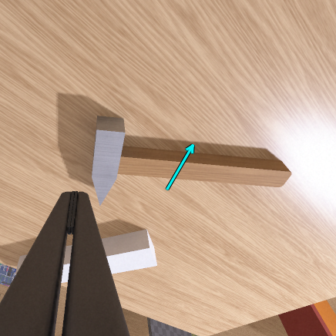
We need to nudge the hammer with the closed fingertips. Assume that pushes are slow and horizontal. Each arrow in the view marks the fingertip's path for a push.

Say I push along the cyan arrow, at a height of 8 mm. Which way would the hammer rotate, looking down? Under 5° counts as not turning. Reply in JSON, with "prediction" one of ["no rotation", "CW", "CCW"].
{"prediction": "CCW"}
